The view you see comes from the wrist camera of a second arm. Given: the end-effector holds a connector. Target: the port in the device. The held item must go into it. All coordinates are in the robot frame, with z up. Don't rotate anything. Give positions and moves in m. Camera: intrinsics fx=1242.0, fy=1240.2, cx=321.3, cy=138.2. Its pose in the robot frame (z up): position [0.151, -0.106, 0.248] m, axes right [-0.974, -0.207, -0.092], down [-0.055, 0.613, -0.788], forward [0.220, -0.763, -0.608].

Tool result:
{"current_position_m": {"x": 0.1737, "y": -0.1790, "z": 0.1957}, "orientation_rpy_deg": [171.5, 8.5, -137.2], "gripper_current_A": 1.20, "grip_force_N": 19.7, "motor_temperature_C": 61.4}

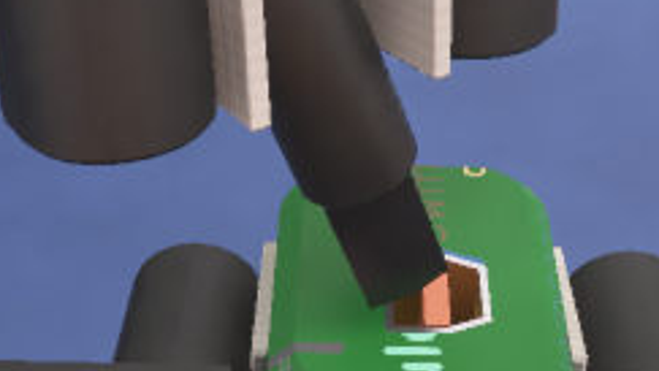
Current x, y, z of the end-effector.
{"x": 0.1737, "y": -0.1790, "z": 0.1957}

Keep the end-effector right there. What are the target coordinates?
{"x": 0.1737, "y": -0.1790, "z": 0.1957}

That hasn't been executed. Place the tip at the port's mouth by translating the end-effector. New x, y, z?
{"x": 0.1710, "y": -0.1797, "z": 0.1922}
